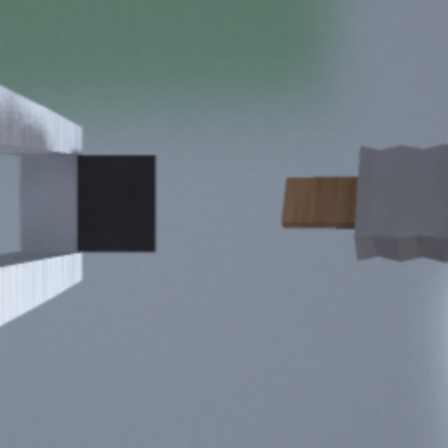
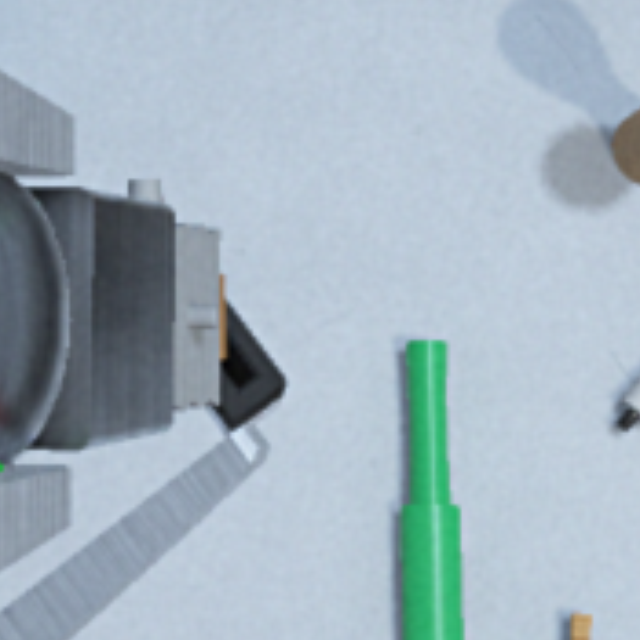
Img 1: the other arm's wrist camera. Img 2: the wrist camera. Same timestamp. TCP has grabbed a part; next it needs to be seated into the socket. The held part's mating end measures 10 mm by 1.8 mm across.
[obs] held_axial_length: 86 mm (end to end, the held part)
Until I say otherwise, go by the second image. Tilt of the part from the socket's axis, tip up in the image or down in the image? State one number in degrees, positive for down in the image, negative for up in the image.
-11

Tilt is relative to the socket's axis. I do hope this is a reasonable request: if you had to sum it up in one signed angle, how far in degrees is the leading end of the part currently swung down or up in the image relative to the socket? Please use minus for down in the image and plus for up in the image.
+11°

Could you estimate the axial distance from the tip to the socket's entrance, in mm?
22.8 mm

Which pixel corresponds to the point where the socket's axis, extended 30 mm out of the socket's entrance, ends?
[225, 301]

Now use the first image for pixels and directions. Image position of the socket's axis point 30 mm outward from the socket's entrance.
[324, 203]

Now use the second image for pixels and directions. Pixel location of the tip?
[218, 316]

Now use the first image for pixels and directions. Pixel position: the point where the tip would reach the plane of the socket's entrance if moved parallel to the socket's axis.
[155, 202]

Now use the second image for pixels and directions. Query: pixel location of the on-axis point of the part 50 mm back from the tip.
[85, 317]

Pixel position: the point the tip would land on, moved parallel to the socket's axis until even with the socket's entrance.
[216, 349]

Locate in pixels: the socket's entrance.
[221, 347]

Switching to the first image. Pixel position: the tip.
[284, 202]

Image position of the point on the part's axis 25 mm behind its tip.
[435, 202]

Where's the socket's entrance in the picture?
[155, 203]

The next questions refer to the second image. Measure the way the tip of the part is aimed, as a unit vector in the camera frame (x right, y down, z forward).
[0.31, 0.01, 0.95]

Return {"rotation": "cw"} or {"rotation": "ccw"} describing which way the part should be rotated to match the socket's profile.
{"rotation": "ccw"}

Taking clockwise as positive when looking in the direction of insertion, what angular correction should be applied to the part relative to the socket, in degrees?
-38°

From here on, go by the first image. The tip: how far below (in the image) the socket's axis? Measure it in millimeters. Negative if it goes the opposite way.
-0.2
